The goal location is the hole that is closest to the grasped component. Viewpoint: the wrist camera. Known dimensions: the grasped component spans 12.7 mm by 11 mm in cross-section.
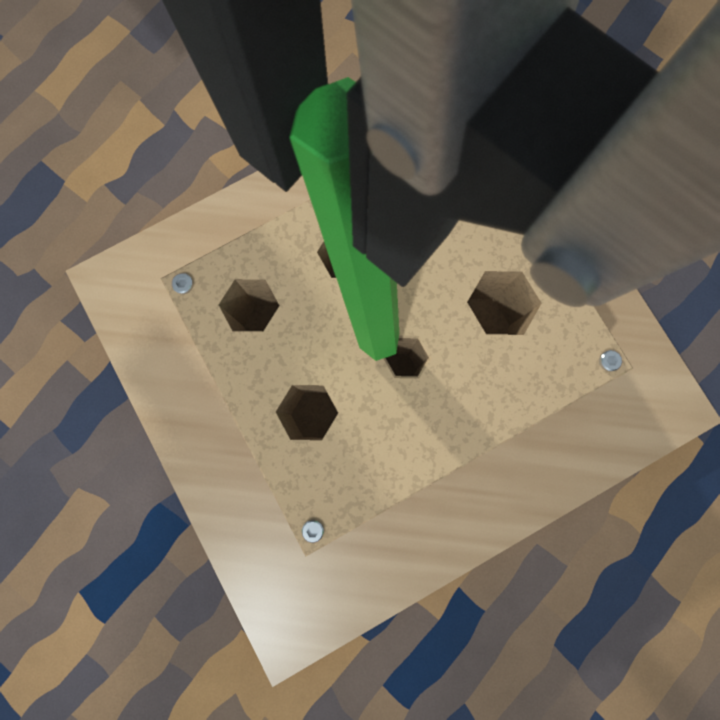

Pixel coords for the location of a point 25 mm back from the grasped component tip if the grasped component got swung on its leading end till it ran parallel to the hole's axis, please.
(383, 324)
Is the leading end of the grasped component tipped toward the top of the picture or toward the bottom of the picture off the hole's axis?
Down
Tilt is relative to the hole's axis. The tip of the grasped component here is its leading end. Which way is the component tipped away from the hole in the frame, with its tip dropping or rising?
dropping
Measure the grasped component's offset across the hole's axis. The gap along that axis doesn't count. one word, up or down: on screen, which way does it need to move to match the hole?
down
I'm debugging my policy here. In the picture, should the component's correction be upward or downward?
Downward
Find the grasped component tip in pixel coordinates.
(379, 341)
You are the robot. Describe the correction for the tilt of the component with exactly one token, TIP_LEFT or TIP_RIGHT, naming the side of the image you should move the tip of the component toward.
TIP_LEFT
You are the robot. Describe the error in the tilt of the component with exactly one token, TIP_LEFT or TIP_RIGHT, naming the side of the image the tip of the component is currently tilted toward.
TIP_RIGHT
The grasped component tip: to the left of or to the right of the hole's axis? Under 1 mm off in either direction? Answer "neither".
Left
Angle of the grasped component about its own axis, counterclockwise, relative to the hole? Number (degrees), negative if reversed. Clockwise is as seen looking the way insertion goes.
21
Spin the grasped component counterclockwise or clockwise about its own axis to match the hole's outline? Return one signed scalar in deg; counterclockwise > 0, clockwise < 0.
-21
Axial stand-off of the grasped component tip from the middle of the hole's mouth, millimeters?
Hard to tell when looking along the axis: probably 0 to 14 mm. A side view would help.
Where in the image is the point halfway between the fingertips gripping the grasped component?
(343, 193)
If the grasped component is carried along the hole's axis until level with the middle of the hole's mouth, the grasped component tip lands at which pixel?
(379, 343)
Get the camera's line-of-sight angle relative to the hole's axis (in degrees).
9
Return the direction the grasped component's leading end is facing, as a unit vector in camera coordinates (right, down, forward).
[0.09, 0.25, 0.96]
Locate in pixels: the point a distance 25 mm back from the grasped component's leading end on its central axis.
(374, 312)
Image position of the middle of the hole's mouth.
(406, 356)
